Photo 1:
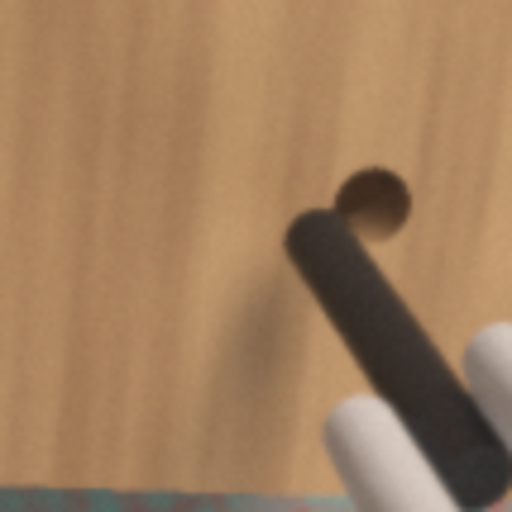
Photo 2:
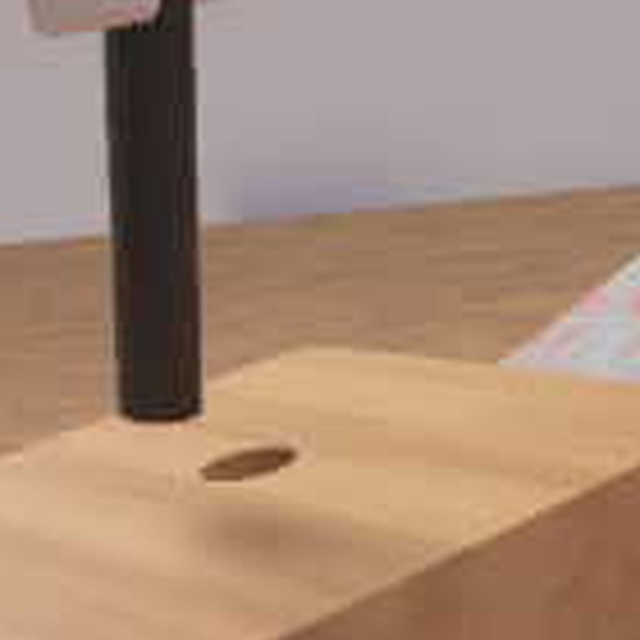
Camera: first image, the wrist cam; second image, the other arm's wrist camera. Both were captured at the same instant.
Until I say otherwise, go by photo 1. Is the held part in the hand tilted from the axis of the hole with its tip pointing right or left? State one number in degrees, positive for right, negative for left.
-6
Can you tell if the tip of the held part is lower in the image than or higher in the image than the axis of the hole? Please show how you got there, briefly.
Tip at (315, 238), hole at (372, 206)
Gap along the axis ≈ 7.6 mm
Pushed straight in, it lands at (298, 215)
Its miss has a component of 9.9 px down in the image
Scale that way ≈ 9.21 px/mm
Offset = 9.9 / 9.21 = 1.1 mm
Answer: lower
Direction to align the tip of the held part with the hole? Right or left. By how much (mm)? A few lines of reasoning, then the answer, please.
Tip at (315, 238), hole at (372, 206)
Gap along the axis ≈ 7.6 mm
Pushed straight in, it lands at (298, 215)
Its miss has a component of 73.5 px left
Scale that way ≈ 9.23 px/mm
Offset = 73.5 / 9.23 = 8.0 mm
Answer: right, 8.0 mm
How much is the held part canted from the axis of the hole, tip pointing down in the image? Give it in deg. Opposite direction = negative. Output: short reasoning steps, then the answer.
Tip at (315, 238)
30 mm back along its center line: (430, 406)
If it were straight, that would be at (402, 350)
The difference has a component of 59.1 px down in the image
At about 11.12 px/mm, that's 59.1 / 11.12 = 5.3 mm
Its tail end leans asin(5.3 / 30) = 10° that way, so its tip points up in the image
Answer: -10
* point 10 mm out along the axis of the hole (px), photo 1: (399, 235)
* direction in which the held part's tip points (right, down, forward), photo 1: [-0.11, -0.51, 0.86]
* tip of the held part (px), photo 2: (160, 410)
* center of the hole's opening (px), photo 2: (248, 463)
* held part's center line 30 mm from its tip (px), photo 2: (148, 30)
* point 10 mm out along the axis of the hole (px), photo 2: (223, 352)
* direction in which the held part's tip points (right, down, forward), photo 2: [-0.03, 0.93, 0.37]
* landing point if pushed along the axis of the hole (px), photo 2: (181, 497)
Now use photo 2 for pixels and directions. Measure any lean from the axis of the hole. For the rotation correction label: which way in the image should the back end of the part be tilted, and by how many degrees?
Left, 11°
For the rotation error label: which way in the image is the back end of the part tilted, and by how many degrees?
Right, 11°
